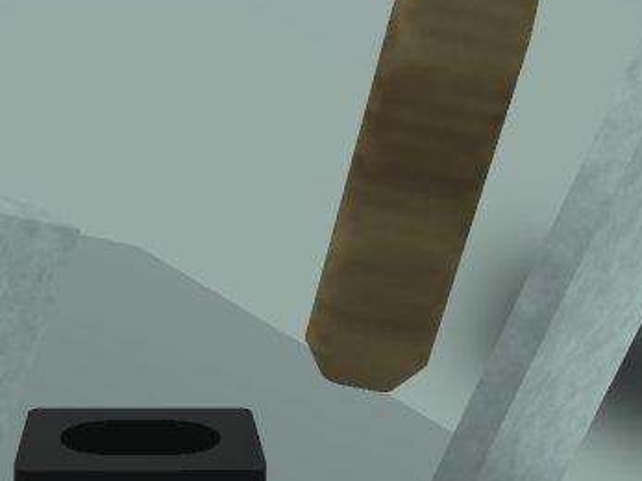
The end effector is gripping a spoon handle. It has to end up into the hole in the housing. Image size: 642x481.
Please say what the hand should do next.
Swing the spoon handle's tail end 11.3 degrees left and 6.5 degrees farther from the camera, pivoting on its leading end. Move the spoon handle 23.8 mm left and 18.5 mm closer to the camera. Then guide it straight in.
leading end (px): (357, 379)
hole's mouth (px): (140, 436)
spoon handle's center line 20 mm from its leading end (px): (403, 220)
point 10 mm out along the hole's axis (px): (140, 345)
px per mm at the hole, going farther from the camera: 3.5
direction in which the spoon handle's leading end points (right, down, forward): [-0.18, 0.90, 0.40]
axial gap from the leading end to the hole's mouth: 1.1 mm
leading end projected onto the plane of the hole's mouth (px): (356, 388)
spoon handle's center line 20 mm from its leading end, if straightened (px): (366, 211)
